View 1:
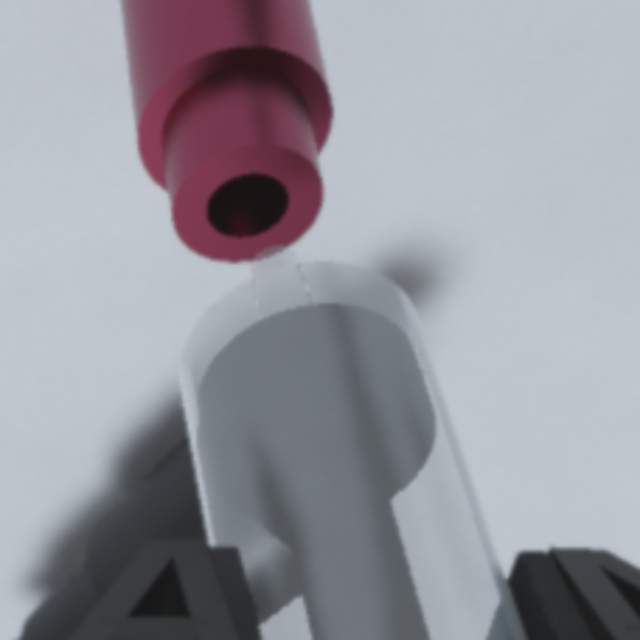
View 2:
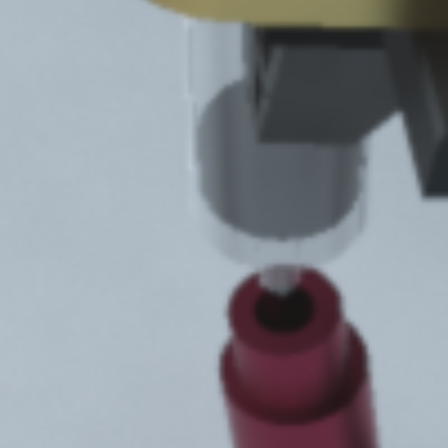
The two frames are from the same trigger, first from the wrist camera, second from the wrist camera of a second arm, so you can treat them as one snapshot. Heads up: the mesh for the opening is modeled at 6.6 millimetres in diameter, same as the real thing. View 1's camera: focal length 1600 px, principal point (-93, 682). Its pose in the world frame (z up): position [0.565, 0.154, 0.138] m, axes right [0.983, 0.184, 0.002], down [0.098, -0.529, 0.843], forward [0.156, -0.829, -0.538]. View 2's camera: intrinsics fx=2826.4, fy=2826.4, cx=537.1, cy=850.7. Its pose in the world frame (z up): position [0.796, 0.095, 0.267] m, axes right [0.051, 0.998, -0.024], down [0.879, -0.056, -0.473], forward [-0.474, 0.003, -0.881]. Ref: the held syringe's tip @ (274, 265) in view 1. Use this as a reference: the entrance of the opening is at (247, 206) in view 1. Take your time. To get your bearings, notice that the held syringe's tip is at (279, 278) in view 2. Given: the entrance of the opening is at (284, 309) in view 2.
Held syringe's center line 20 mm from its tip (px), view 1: (319, 442)
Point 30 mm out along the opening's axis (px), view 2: (252, 103)
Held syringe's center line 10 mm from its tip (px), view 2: (279, 211)
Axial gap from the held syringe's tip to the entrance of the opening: 6.5 mm
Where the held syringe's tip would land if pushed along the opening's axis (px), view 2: (285, 319)
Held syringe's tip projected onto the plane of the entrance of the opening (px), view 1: (264, 208)
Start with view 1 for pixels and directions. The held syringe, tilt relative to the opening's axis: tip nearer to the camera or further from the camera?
Further
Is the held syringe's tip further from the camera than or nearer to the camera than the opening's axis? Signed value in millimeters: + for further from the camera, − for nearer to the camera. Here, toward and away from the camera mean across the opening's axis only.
0.6
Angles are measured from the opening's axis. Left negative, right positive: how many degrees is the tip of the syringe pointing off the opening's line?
-3°
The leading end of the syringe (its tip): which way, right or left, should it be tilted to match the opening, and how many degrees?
Right, 3°
